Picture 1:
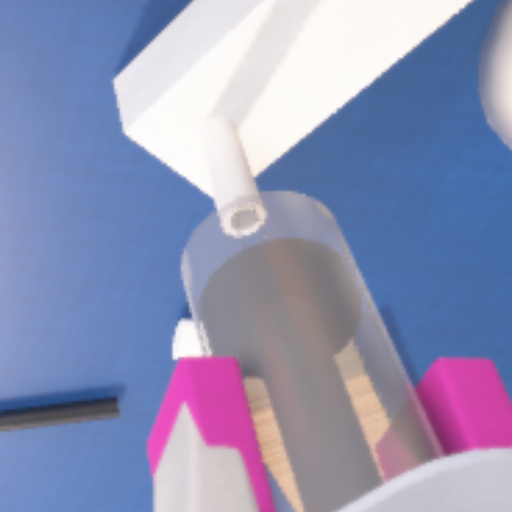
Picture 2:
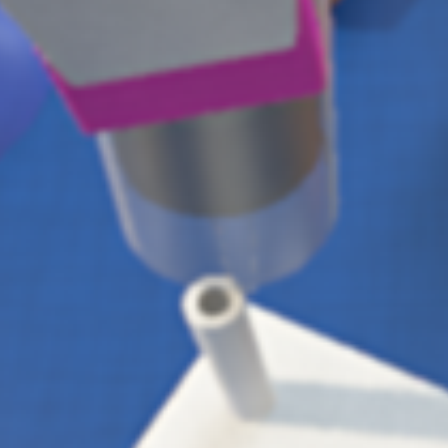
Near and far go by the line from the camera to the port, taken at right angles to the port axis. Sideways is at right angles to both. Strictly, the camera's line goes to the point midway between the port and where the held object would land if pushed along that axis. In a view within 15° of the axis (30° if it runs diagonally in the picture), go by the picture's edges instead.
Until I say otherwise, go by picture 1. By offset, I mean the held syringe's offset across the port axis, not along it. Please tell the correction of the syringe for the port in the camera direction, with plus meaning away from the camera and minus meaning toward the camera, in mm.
+4 mm
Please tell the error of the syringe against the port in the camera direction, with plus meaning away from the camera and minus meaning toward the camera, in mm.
-4 mm
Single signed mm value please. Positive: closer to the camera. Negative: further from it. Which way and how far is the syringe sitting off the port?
4
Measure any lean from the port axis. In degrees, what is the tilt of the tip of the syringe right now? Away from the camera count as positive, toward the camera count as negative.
+5.4°
